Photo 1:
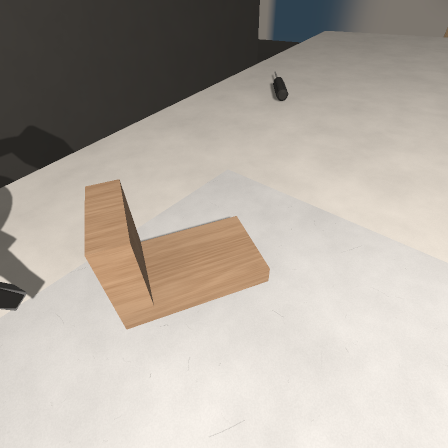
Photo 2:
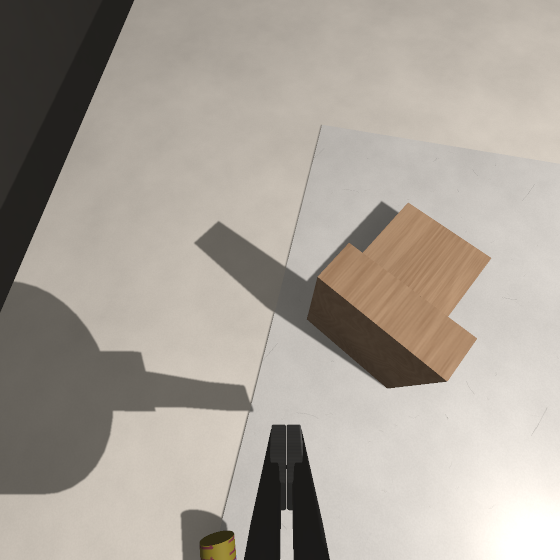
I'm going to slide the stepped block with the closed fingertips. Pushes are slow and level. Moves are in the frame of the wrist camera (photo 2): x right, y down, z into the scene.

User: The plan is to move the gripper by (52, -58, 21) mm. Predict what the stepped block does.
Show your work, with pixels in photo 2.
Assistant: The push goes from (286, 435) to (385, 306).
In photo 2, it goes mostly up.
The center of mass is at (389, 302).
The push's line passes through the center of mass.
Pushing up, through the center of mass, slides it with almost no turn.
Answer: It slides along with almost no turn.
